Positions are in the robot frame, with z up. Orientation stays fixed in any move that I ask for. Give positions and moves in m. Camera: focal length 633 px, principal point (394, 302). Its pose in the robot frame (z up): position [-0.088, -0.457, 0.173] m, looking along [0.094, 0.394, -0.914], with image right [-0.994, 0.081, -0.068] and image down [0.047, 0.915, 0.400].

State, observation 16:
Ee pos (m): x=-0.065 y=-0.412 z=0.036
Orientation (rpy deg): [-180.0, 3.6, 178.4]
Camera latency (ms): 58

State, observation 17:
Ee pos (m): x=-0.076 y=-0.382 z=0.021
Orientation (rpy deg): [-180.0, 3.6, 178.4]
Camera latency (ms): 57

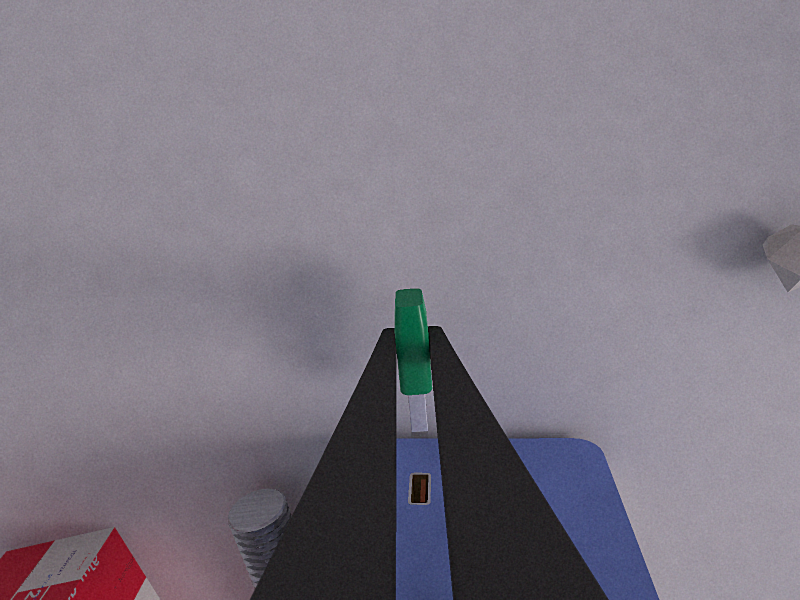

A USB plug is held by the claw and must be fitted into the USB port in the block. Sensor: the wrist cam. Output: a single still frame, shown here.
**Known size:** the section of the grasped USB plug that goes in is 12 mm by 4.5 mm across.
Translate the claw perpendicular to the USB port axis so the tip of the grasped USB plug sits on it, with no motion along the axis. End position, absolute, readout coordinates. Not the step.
x=-0.075 y=-0.382 z=0.021

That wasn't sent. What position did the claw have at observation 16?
x=-0.065 y=-0.412 z=0.036

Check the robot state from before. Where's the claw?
x=-0.076 y=-0.382 z=0.021
